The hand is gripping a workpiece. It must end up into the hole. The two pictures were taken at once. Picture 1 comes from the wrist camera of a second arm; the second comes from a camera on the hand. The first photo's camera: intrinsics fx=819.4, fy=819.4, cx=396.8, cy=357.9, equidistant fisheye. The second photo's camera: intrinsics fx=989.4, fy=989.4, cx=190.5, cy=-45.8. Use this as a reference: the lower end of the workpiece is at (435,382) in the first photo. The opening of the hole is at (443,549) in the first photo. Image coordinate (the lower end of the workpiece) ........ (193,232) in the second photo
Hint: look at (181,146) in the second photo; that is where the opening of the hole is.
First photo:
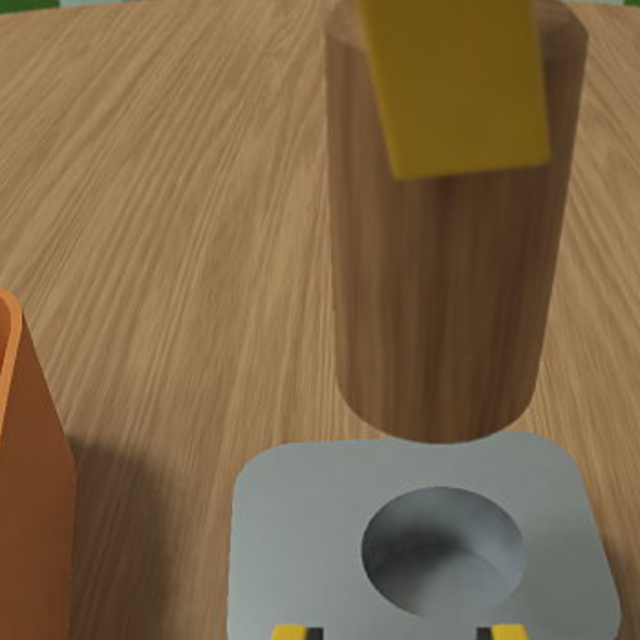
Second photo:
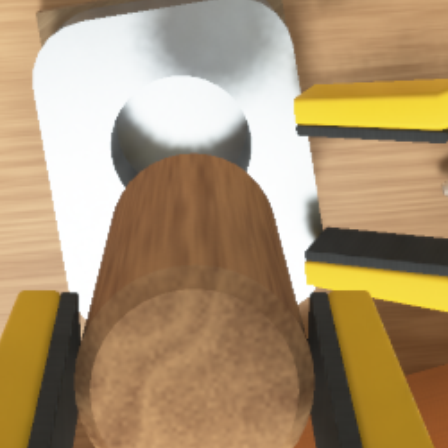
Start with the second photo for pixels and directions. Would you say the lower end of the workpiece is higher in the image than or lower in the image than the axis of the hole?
Lower

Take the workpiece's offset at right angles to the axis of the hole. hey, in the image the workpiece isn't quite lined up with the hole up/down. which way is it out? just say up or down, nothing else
down

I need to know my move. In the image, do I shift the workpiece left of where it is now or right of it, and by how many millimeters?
Left of it, 2 mm

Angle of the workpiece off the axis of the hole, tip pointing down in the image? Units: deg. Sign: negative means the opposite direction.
0.0

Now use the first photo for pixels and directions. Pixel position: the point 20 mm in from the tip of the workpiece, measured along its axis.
(443,261)

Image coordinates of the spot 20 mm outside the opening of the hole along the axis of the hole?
(451,476)

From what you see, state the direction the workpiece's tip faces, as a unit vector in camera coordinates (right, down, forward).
[-0.02, 0.75, 0.66]

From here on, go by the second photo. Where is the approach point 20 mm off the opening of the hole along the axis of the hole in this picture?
(180,172)

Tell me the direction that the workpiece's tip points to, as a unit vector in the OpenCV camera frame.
[0.00, -0.06, 1.00]

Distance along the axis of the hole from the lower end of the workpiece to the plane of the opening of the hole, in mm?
42 mm

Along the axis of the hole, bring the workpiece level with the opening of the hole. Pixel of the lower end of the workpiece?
(192,163)

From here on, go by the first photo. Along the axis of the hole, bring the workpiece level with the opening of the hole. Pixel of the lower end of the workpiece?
(423,559)

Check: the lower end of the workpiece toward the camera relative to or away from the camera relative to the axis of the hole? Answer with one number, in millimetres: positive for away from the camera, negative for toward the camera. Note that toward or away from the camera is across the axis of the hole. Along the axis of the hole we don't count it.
-3

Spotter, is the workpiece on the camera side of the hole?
Yes
